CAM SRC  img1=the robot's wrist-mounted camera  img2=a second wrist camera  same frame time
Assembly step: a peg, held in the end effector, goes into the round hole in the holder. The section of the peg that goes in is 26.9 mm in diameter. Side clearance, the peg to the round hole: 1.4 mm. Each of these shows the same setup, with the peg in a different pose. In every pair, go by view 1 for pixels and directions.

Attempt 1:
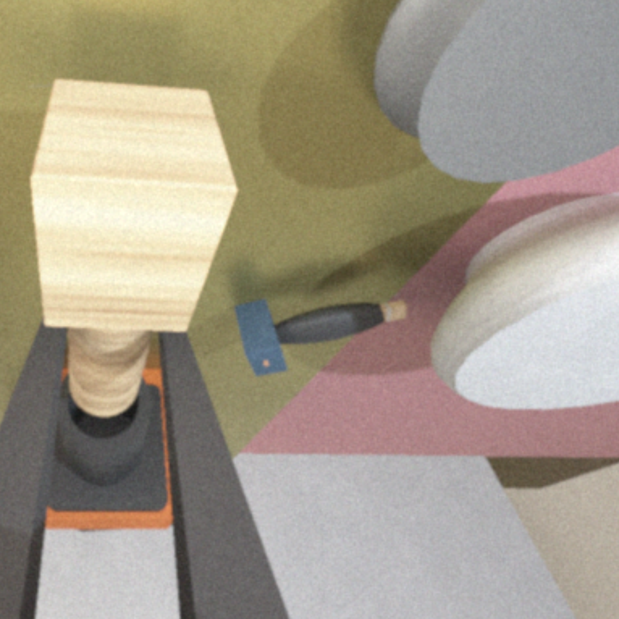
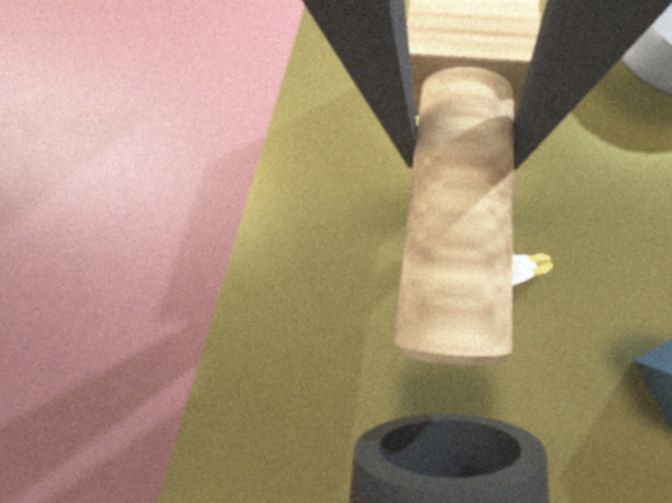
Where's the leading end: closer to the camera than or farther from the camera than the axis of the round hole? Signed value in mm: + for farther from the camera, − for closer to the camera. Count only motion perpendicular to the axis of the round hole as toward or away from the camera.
0.5

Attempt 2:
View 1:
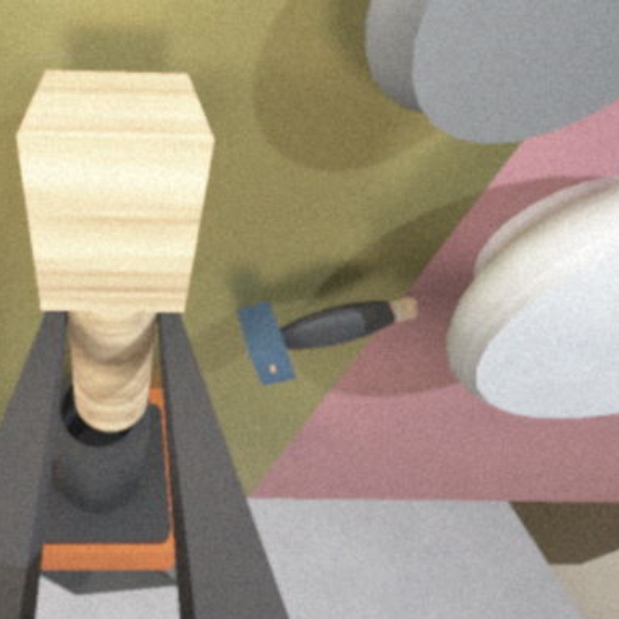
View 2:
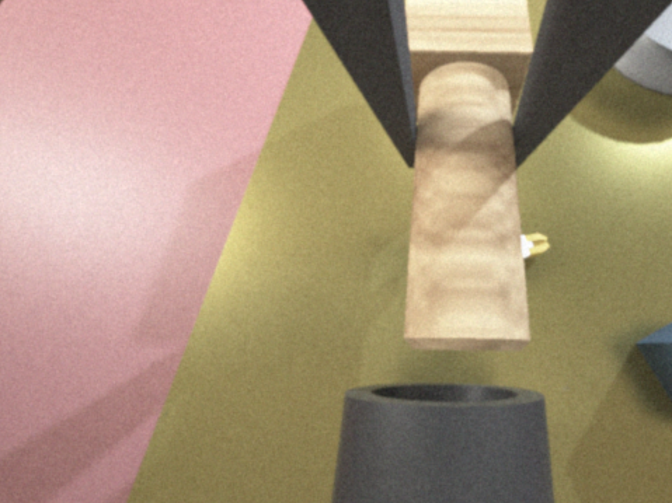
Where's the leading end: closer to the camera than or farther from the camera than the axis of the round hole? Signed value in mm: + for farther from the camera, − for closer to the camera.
-0.3

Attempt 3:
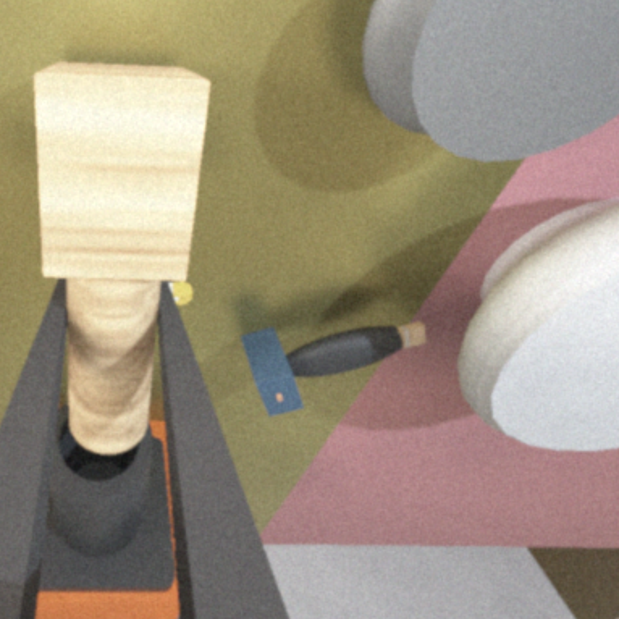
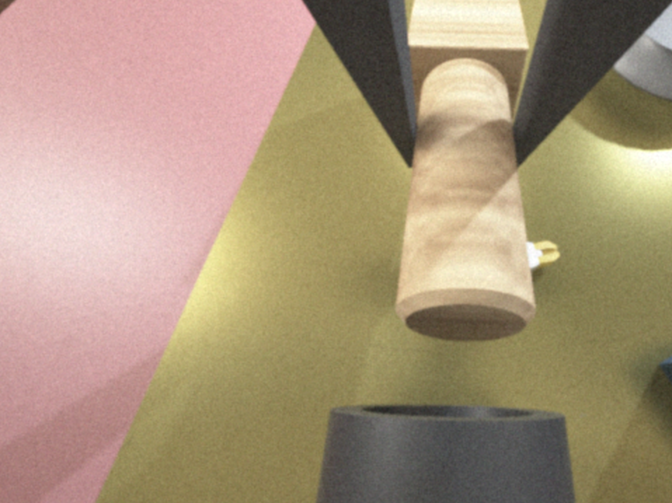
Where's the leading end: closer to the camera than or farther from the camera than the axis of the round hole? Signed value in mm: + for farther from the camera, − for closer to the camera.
-1.8

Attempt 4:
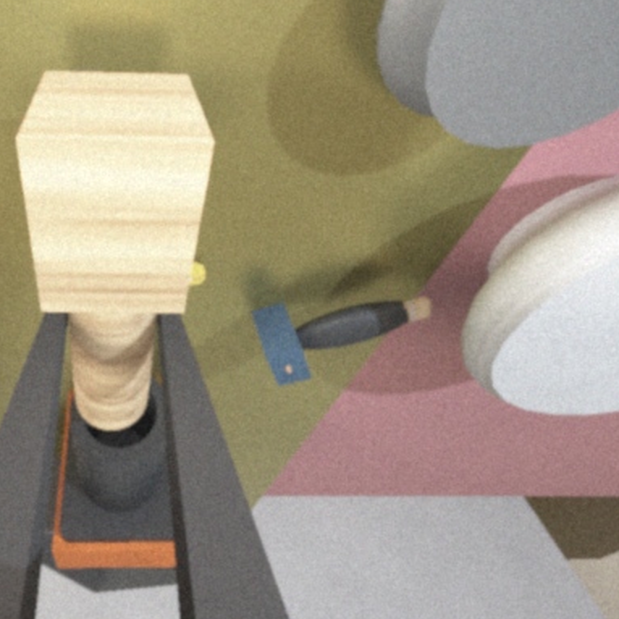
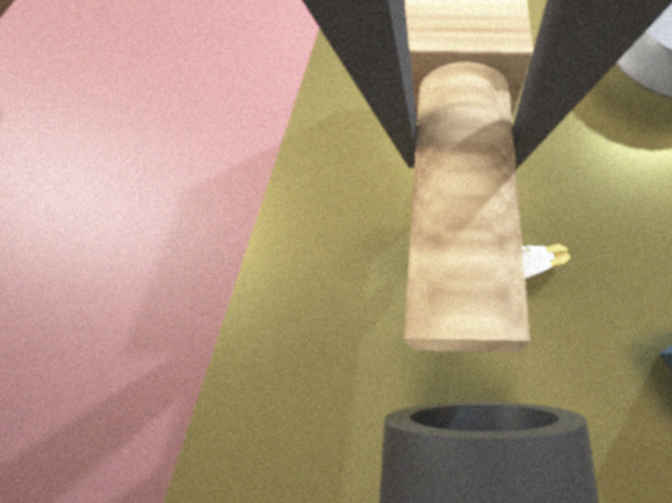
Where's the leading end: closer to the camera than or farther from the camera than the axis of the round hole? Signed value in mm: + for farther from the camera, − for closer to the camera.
-1.1
